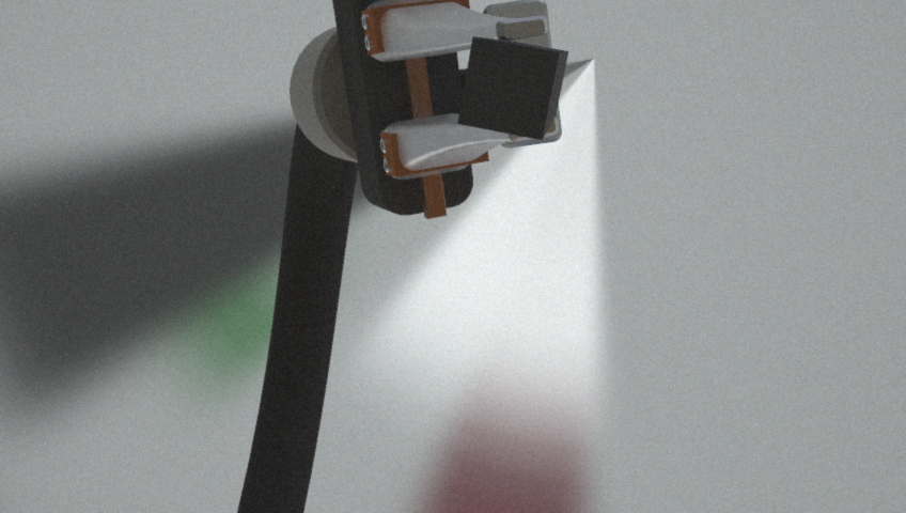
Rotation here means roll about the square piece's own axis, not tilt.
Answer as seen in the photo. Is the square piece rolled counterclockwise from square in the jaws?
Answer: no
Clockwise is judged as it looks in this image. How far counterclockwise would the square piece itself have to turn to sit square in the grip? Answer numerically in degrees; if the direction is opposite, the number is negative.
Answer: 17.8
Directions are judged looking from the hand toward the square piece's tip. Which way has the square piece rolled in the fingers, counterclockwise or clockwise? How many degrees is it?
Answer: 17.8 deg counterclockwise
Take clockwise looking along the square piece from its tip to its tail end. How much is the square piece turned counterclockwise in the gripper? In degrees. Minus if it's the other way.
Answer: -17.8
